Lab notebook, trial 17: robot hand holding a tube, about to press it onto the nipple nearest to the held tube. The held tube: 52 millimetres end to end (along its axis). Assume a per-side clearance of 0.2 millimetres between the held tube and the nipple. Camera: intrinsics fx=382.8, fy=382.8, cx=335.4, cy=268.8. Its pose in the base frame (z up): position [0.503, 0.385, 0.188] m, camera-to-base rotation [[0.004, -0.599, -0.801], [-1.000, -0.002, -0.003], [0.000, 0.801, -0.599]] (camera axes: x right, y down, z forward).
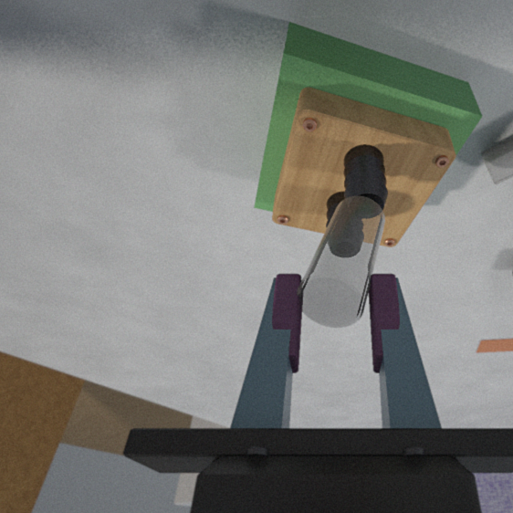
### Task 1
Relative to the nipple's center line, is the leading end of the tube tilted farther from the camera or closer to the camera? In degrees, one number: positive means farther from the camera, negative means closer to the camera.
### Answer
18
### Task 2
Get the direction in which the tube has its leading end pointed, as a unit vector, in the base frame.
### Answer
[-0.28, -0.22, -0.93]
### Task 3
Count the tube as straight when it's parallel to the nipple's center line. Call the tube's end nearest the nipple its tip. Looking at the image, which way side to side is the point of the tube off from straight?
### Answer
Right
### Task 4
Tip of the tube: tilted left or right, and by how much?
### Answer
Right by 11°
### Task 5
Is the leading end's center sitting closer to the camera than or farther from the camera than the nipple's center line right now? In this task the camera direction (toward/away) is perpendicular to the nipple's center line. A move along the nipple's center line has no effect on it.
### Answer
Farther
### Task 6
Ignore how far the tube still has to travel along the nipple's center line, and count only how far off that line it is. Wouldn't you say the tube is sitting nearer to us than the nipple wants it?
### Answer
No
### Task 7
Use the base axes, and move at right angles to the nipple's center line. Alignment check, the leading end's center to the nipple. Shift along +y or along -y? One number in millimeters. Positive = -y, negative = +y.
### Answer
3
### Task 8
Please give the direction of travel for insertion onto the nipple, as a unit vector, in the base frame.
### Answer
[0.00, 0.00, -1.00]
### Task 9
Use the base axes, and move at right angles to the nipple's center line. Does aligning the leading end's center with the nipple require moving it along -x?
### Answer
No
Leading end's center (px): [359, 219]
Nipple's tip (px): [366, 206]
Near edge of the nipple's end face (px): [366, 193]
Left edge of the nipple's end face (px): [349, 207]
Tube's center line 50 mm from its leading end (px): [331, 299]
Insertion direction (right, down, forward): [0.00, -0.80, 0.60]
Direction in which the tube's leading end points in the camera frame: [0.22, -0.58, 0.79]
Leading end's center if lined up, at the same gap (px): [367, 213]
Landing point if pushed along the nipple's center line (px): [359, 212]
